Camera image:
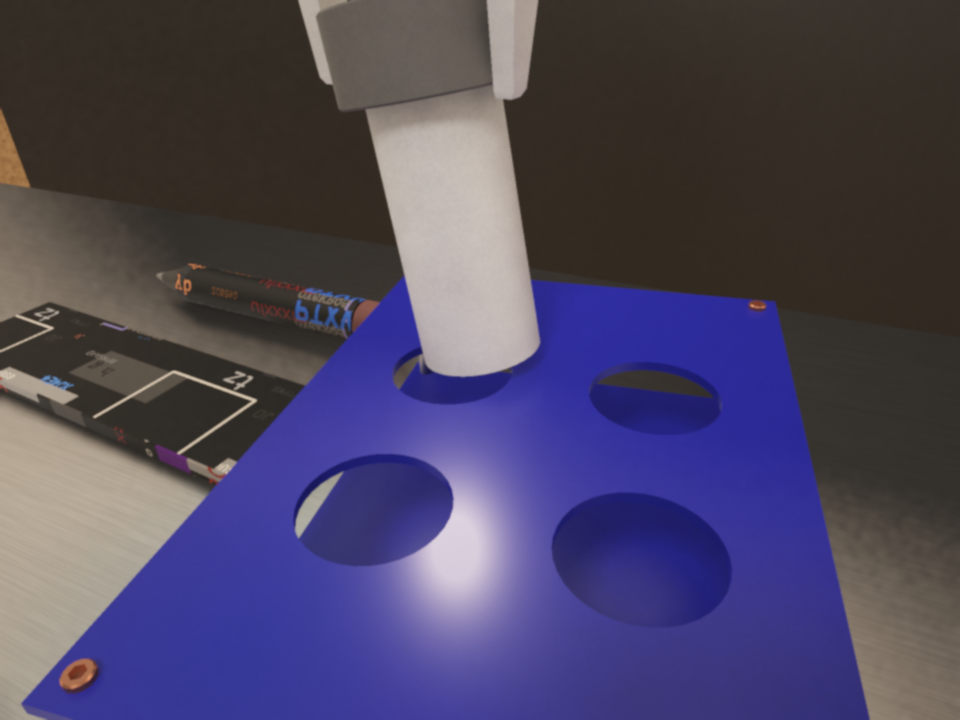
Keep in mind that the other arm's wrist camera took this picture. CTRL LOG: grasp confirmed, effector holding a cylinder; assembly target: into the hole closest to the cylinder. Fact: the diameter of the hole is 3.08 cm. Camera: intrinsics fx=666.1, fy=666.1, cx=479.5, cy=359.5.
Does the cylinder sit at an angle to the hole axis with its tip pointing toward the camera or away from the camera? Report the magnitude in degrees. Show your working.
If it were straight, the cylinder would be seen about 60° from end-on
It's seen about 66° from end-on
Its top leans 66 - 60 = 6° away from the camera, so its tip points toward the camera
Answer: 6 deg toward

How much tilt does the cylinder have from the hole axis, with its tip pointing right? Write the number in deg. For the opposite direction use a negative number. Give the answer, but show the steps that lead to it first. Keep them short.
Tip at [482, 348]
50 mm back along its center line: [443, 152]
If it were straight, that would be at [476, 153]
The difference has a component of 32.6 px left
At about 4.43 px/mm, that's 32.6 / 4.43 = 7.4 mm
Its top leans asin(7.4 / 50) = 9° that way, so its tip points right
Answer: 9

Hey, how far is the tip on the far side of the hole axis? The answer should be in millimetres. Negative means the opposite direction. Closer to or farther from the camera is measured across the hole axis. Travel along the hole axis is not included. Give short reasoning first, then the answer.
Tip at [482, 348], hole at [452, 370]
Gap along the axis ≈ 2.9 mm
Pushed straight in, it lands at [482, 358]
Its miss has a component of 10.5 px away from the camera
Scale that way ≈ 2.01 px/mm
Offset = 10.5 / 2.01 = 5.2 mm
Answer: 5.2
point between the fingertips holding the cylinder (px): [416, 89]
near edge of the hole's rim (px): [452, 404]
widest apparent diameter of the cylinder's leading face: 116 px
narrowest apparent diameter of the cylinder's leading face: 47 px
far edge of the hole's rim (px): [452, 340]
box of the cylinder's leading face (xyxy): [425, 324, 539, 376]
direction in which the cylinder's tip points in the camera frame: [0.18, 0.89, 0.42]
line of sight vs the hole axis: 58 deg
